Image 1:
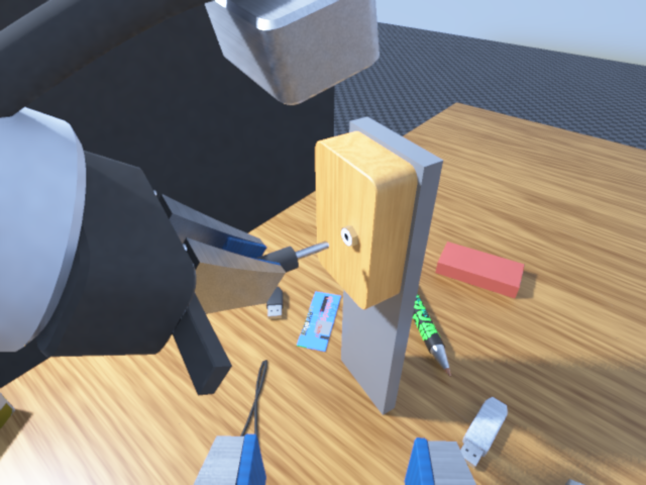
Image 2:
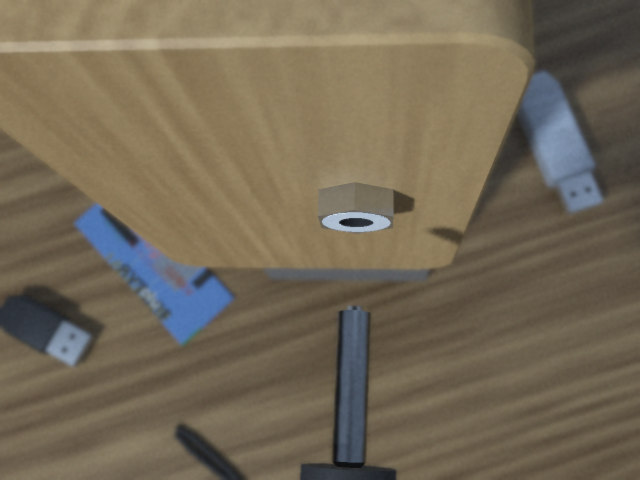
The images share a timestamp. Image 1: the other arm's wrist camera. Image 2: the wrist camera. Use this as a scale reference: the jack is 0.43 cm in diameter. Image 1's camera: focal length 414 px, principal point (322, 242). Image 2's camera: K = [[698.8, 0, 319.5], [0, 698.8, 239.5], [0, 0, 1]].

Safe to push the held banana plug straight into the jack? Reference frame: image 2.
Yes. It's lined up and straight, so push it straight in.

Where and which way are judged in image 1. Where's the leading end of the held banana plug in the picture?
(327, 244)

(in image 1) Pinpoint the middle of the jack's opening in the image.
(346, 237)

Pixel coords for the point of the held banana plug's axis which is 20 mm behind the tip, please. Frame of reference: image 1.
(289, 258)

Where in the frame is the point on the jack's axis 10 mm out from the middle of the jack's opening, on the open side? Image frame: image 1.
(328, 244)

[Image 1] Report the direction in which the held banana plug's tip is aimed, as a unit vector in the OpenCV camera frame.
[0.87, -0.32, 0.38]

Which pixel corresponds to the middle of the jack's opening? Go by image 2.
(356, 222)

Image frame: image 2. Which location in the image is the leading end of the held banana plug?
(354, 307)

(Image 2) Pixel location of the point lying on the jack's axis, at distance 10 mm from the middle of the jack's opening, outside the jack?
(354, 303)

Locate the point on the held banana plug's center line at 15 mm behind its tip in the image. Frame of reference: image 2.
(349, 439)

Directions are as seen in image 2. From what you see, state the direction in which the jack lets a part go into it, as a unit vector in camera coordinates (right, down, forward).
[0.03, -0.97, 0.25]

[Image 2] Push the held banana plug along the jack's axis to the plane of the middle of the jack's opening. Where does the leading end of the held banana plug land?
(356, 222)

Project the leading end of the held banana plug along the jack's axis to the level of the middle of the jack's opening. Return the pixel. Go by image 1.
(346, 237)
